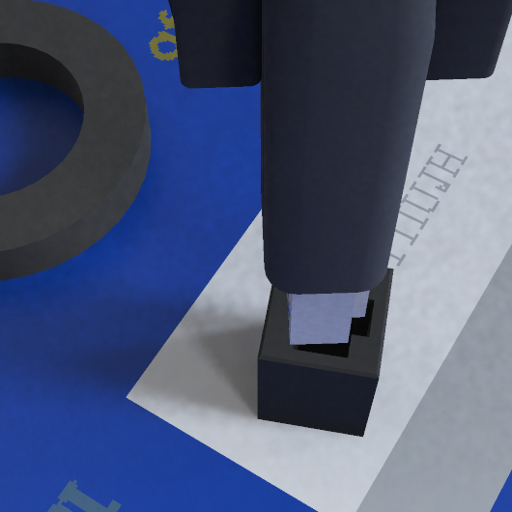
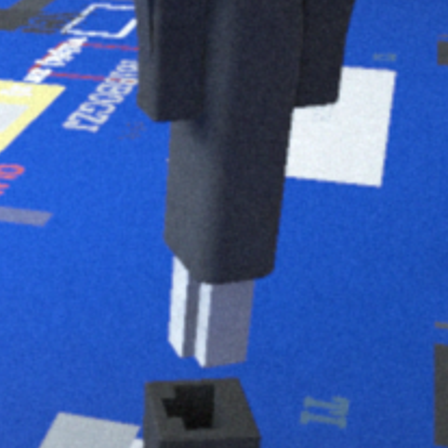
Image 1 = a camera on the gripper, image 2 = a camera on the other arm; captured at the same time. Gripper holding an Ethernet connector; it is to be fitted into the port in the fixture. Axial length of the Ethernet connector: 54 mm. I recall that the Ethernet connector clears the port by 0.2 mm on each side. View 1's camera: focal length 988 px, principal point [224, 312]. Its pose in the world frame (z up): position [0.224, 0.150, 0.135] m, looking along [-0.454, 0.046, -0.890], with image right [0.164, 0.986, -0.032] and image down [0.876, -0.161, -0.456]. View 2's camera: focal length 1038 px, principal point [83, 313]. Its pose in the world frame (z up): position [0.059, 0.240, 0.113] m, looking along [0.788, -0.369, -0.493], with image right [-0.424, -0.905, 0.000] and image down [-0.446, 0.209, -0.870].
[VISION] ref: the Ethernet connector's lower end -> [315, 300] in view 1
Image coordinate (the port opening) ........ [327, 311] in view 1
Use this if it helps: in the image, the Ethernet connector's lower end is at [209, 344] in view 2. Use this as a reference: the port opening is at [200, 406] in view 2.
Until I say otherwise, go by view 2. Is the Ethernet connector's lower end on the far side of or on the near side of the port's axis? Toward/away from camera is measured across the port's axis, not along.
far side
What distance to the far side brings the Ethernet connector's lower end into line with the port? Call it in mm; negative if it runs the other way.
-3.6
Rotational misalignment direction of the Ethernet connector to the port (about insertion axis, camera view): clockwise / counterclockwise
counterclockwise
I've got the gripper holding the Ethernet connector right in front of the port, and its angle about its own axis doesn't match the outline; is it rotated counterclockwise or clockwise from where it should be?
It's rotated 12° counterclockwise from where it should be.
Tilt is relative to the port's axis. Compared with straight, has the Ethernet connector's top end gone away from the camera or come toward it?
Toward
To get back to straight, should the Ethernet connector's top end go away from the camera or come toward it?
Away
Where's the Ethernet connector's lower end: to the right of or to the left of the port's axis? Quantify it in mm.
0.6 mm right
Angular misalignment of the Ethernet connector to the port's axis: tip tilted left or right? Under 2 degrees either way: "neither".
neither
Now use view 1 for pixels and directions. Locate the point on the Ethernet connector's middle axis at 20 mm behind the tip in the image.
[324, 200]
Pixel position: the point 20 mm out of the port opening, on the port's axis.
[338, 227]
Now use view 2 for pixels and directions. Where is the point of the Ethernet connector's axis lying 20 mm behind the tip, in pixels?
[220, 225]
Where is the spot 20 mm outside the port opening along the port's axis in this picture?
[208, 289]
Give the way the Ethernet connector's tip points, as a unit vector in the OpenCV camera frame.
[-0.01, 0.85, 0.52]
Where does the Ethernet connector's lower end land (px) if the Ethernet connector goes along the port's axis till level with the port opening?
[205, 393]
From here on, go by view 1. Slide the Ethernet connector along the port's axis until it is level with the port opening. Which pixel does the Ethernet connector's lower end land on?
[312, 333]
